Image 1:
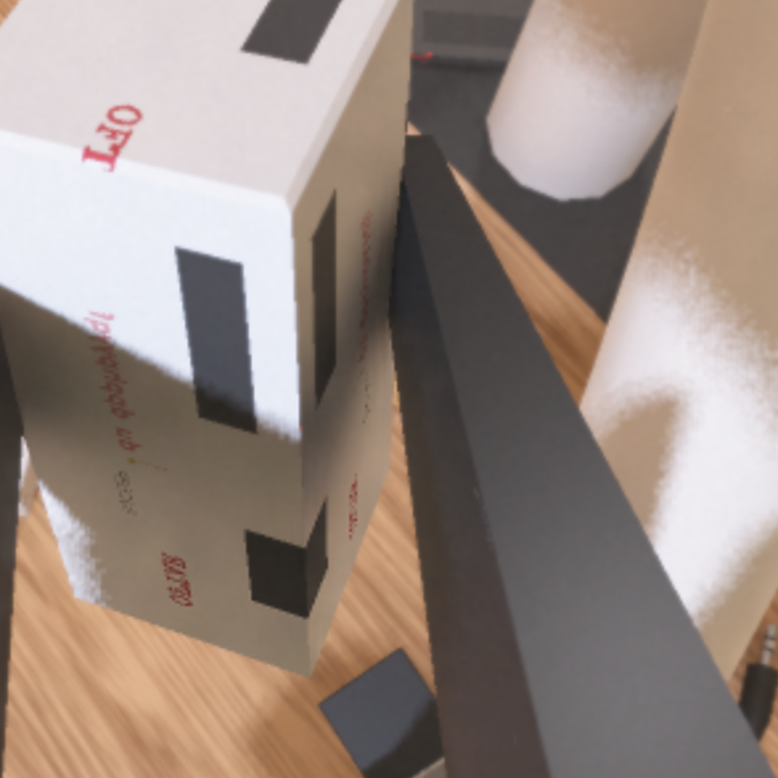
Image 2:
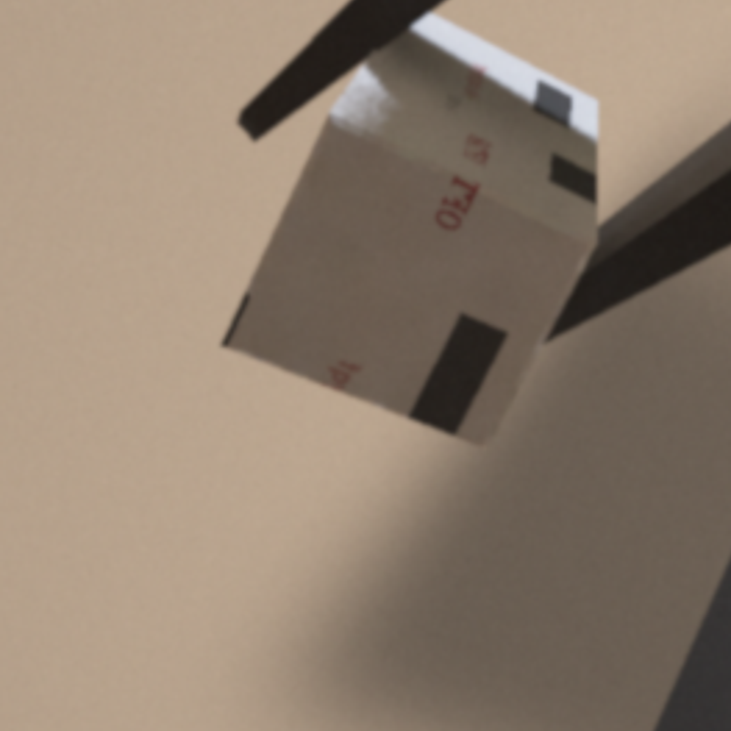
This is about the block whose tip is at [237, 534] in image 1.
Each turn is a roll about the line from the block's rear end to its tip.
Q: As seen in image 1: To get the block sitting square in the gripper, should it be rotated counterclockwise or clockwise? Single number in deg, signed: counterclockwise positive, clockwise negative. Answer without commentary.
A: 23.9
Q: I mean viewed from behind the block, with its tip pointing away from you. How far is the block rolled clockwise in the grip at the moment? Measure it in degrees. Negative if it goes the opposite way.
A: 23.9
